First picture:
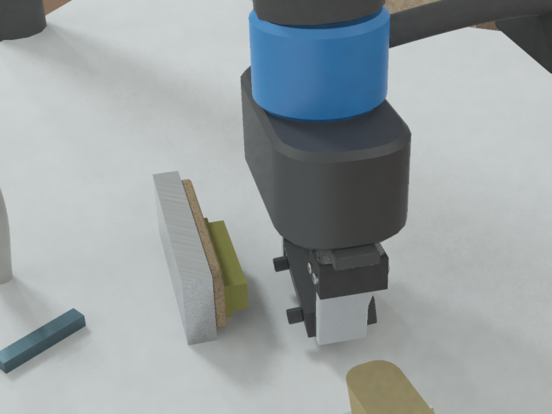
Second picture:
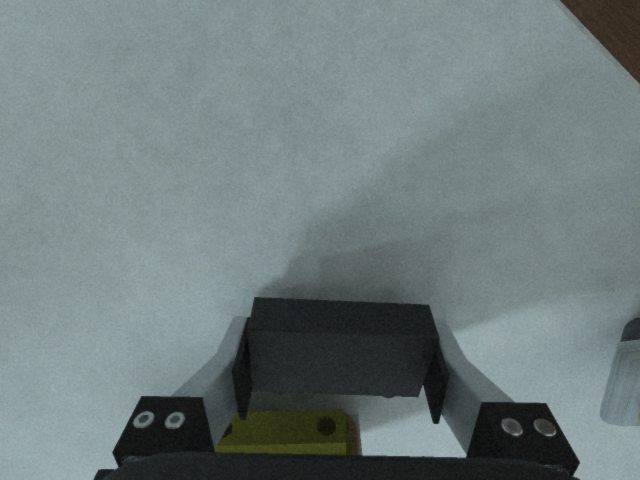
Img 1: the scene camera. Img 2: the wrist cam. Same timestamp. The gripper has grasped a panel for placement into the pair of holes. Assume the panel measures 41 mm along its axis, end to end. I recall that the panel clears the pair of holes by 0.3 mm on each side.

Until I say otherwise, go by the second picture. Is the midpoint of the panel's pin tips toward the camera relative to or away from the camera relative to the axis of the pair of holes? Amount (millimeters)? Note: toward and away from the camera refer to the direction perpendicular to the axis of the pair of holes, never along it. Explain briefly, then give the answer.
The second picture: leading end at (333, 388), pair of holes at (274, 427)
The first picture: leading end at (280, 290), pair of holes at (235, 262)
Let g be the gap along the axis, d the offset away from the second picture's camera, and s the offset to the right in the second picture
s ≈ 24.6 mm
In the second picture it looks 8.6 mm out along the axis: 0.59 g + 0.8 d - 0.1 s = 8.6
In the first picture it looks 19.5 mm out along the axis: 0.99 g - 0.09 d + 0.1 s = 19.5
Solving: g = 17.3 mm, d = 1.1 mm
Final answer: Away, 1.1 mm
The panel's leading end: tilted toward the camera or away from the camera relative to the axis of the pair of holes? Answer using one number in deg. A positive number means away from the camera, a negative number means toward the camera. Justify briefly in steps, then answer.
Leading end at (333, 388)
30 mm back along its center line: (340, 337)
If it were straight, that would be at (332, 329)
The difference has a component of 7.9 px toward the camera
At about 2.01 px/mm, that's 7.9 / 2.01 = 3.9 mm
Its back end leans asin(3.9 / 30) = 7° that way, so its leading end points away from the camera
Final answer: 7
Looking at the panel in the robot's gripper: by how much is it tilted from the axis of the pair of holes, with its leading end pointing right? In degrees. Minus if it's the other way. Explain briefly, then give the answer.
Leading end at (333, 388)
30 mm back along its center line: (340, 337)
If it were straight, that would be at (332, 329)
The difference has a component of 6.7 px right
At about 2.85 px/mm, that's 6.7 / 2.85 = 2.4 mm
Its back end leans asin(2.4 / 30) = 5° that way, so its leading end points left
Final answer: -5
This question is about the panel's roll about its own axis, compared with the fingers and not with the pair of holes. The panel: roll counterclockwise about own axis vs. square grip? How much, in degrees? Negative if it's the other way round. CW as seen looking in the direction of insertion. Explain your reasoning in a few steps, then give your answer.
Across its leading end, its midline runs from (270, 386) to (396, 391)
Square in the fingers, that would run from (270, 385) to (396, 392)
So it's rolled about 1° counterclockwise
Final answer: 1
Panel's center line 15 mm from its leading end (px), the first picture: (310, 283)
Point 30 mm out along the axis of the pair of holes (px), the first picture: (292, 252)
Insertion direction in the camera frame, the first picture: [-0.97, 0.15, -0.19]
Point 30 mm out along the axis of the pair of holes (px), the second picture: (267, 374)
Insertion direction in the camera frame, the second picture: [0.03, 0.88, 0.48]
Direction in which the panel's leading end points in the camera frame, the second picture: [-0.06, 0.81, 0.58]
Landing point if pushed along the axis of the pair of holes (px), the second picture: (334, 417)
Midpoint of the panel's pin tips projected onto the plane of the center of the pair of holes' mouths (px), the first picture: (246, 296)
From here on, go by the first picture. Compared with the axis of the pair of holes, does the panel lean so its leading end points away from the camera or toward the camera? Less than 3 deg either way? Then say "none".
Away
